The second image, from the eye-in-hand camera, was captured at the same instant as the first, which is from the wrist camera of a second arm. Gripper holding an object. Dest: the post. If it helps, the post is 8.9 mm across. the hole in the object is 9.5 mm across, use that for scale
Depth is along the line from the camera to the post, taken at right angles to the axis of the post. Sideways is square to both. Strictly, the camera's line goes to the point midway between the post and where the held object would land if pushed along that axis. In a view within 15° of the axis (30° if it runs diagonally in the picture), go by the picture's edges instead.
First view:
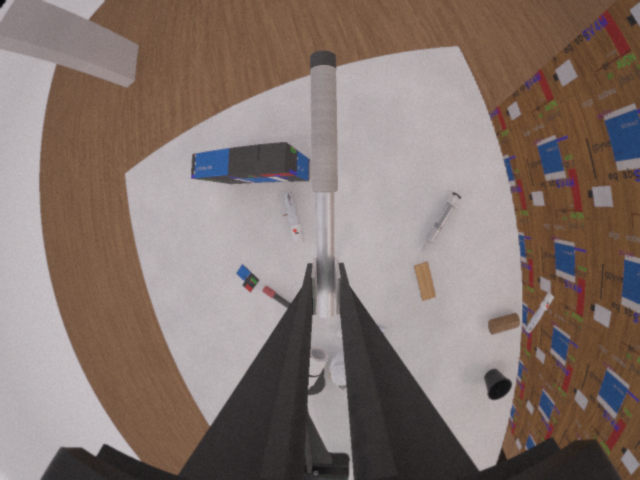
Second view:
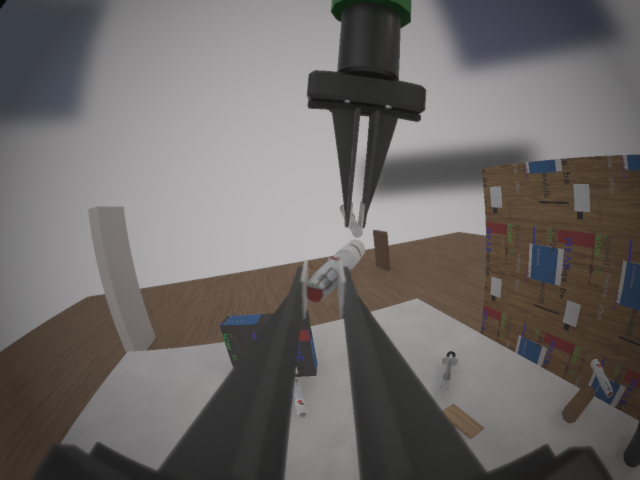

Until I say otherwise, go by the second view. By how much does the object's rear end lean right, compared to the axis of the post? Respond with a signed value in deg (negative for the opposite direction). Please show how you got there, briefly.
Leading end at (355, 248)
50 mm back along its center line: (330, 275)
If it were straight, that would be at (367, 277)
The difference has a component of 32.9 px left
At about 1.91 px/mm, that's 32.9 / 1.91 = 17.2 mm
Its rear end leans asin(17.2 / 50) = 20° that way, so its leading end points right
So: -20
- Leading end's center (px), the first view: (318, 354)
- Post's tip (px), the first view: (326, 313)
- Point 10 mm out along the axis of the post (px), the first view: (326, 329)
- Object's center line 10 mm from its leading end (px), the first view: (312, 364)
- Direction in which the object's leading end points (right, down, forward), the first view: [0.37, -0.89, -0.27]
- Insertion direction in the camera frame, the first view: [-0.01, -0.96, -0.26]
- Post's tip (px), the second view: (357, 232)
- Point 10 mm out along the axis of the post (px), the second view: (359, 235)
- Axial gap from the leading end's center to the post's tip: 32.1 mm
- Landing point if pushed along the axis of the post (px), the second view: (351, 237)
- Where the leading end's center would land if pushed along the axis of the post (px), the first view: (317, 310)
